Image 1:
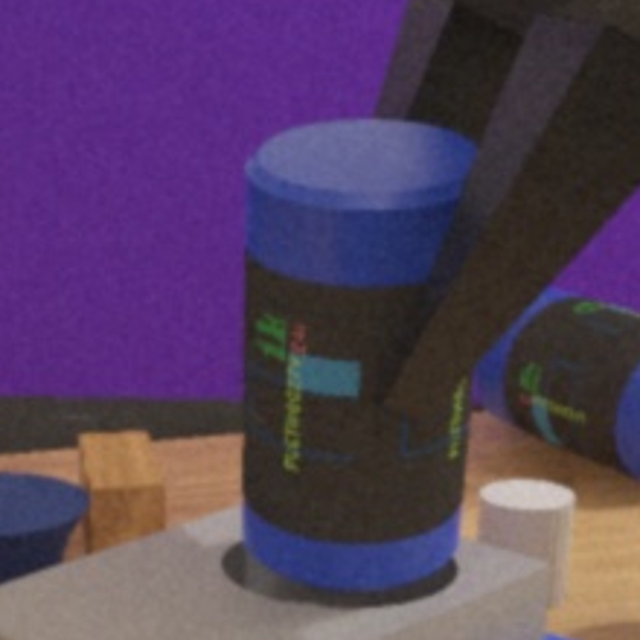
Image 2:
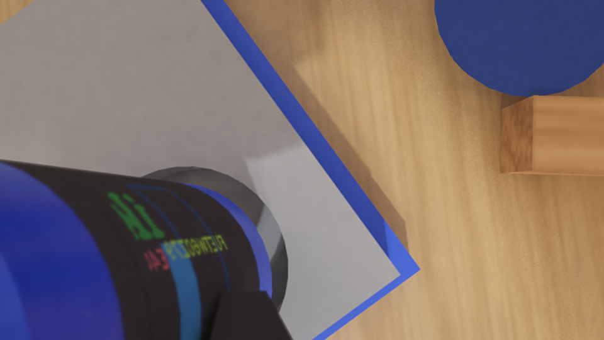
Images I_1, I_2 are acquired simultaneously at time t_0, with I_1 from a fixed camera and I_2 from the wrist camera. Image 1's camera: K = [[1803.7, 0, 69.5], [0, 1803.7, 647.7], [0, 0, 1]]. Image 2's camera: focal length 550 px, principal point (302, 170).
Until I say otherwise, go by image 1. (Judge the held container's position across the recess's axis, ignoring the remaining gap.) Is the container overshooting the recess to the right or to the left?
right
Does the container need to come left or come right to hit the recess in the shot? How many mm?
Left, 2 mm
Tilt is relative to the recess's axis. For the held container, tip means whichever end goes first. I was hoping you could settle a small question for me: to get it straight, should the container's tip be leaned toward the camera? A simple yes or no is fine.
Yes
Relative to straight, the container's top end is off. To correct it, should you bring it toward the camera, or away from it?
away
